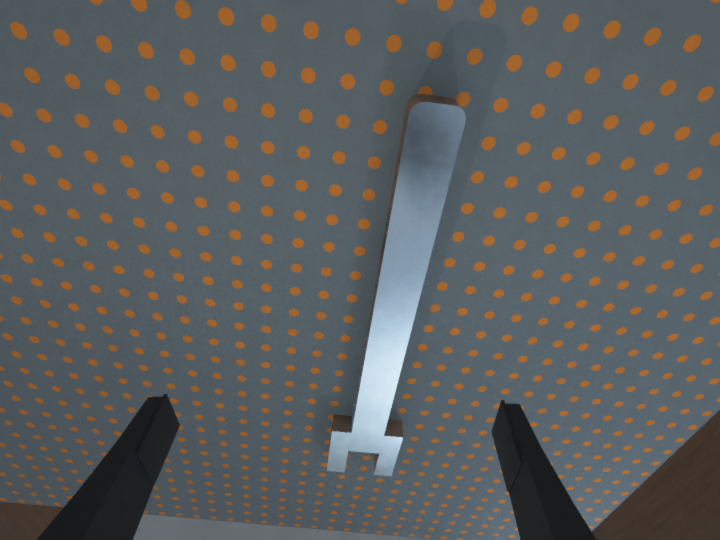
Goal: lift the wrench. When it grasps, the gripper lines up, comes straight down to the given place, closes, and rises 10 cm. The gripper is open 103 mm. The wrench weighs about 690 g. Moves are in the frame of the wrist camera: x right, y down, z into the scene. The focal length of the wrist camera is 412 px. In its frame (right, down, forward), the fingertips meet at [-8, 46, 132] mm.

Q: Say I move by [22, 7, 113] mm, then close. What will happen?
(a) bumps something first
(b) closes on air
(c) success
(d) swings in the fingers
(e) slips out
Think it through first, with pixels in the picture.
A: Open fingertips: [297, 356] and [470, 359]
Their height above the table: 7 mm
Way in: clear.
The fingers overlap it by 6 mm from their tips.
Width at the pads: 23 mm
Once gripped, the pads press on it about 5° from head-on.
Weight: about 690 g
Center of mass: [382, 356], 1 mm horizontally from the middle of where it's gripped
The pads can hold that.
Answer: c

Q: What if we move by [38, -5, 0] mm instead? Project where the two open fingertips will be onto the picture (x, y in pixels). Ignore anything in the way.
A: [291, 395] and [614, 401]

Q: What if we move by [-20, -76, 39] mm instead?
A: [168, 196] and [416, 198]

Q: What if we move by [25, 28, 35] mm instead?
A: [274, 448] and [529, 453]

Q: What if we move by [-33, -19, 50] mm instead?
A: [149, 328] and [382, 332]
